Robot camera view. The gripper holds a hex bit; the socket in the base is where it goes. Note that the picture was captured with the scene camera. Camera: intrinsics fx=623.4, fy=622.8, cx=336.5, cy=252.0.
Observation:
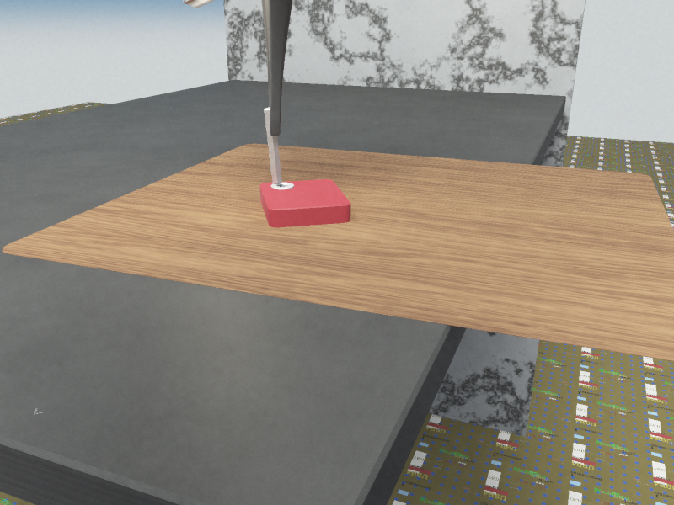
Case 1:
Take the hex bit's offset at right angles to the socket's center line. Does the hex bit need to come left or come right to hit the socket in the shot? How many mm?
Right, 4 mm

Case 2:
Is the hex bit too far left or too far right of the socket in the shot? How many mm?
Left, 4 mm

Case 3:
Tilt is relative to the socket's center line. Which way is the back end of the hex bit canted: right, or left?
It's canted left.
